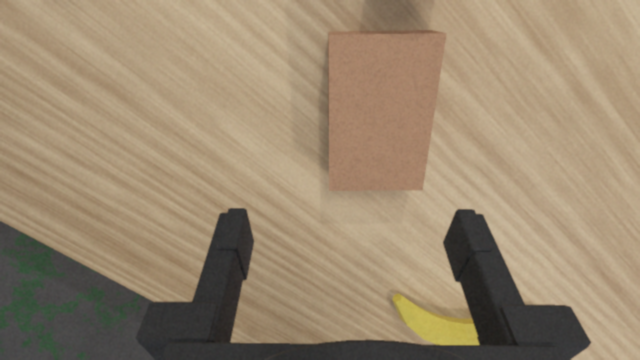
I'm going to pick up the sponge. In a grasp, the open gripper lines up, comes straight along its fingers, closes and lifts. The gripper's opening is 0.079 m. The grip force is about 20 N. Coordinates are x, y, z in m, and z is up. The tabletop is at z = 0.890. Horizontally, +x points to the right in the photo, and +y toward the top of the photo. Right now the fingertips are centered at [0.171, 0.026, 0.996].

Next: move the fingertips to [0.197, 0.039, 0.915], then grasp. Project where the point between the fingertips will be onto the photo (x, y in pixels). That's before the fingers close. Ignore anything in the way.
[383, 128]

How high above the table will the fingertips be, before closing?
0.025 m

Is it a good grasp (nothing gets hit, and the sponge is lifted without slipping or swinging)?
Yes.
